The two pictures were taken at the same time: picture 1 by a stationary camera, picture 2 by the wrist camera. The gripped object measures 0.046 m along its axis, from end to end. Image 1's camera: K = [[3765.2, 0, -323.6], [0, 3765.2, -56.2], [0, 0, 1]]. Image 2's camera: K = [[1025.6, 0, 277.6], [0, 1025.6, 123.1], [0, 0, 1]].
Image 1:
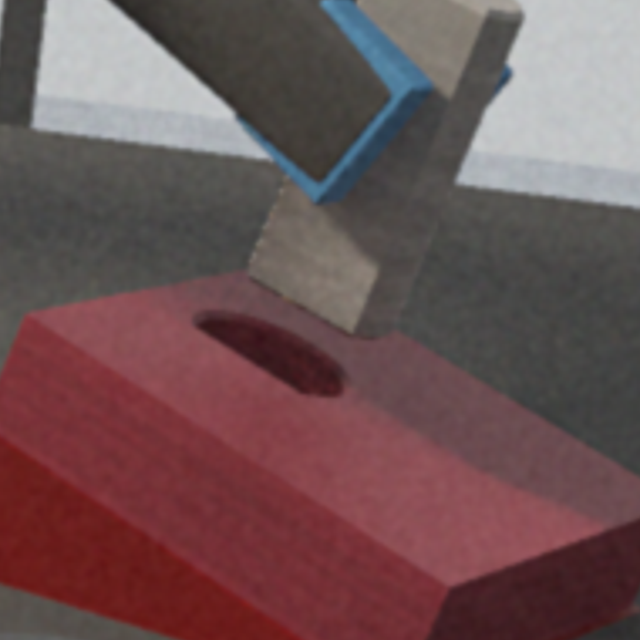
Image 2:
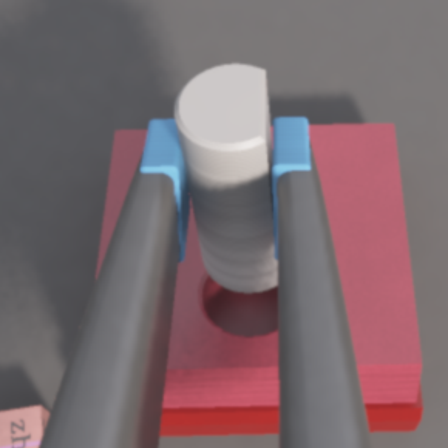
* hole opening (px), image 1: [271, 353]
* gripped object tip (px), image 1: [317, 305]
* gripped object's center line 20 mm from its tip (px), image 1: [375, 166]
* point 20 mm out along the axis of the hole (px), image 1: [330, 218]
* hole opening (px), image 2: [250, 291]
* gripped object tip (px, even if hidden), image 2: [251, 252]
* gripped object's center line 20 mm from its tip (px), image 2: [243, 194]
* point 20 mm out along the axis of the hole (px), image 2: [245, 234]
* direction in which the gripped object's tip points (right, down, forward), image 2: [0.05, 0.65, 0.76]
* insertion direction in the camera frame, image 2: [0.03, 0.68, 0.74]
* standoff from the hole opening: 9.1 mm
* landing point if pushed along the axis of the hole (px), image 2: [253, 277]
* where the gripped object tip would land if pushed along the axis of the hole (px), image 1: [290, 366]
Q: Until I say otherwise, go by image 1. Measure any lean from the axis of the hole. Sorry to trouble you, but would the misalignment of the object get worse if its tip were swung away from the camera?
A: No
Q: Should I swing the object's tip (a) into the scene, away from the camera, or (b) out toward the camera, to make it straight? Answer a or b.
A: a
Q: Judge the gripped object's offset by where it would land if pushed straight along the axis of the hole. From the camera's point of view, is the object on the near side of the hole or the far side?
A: The near side.
